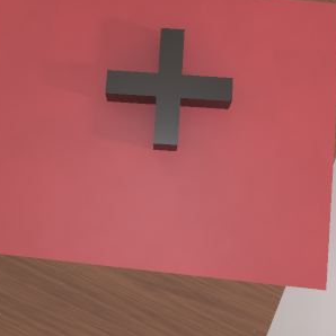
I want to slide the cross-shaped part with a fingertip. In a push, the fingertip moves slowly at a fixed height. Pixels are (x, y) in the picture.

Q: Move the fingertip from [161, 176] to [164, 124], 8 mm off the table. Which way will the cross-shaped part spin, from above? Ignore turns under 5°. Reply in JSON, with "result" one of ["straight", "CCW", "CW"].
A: {"result": "straight"}
